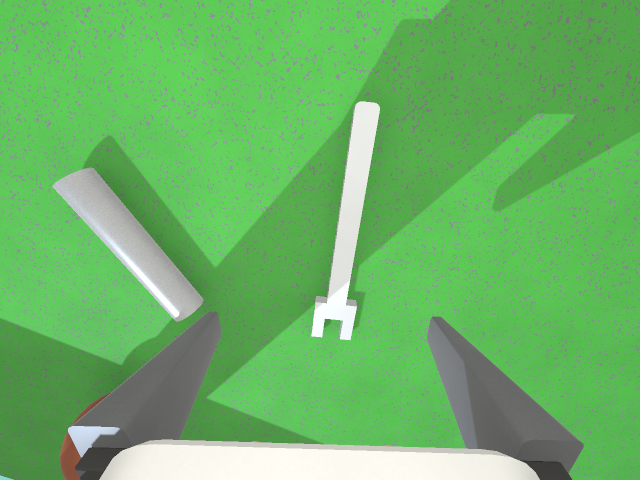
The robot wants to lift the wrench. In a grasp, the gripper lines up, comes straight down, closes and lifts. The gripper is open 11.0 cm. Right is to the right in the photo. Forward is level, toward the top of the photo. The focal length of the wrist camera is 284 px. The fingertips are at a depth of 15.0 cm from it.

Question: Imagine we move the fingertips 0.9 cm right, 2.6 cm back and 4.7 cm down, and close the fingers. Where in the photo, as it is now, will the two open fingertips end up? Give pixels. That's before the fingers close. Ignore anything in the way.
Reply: (260, 308) and (414, 312)

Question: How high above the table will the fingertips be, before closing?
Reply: 1.1 cm

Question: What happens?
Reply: The fingers miss it, and close on air.

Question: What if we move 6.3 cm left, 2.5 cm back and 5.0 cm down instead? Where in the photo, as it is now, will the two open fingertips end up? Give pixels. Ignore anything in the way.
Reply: (162, 304) and (313, 308)

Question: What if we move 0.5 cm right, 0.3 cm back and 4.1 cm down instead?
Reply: (248, 286) and (415, 290)
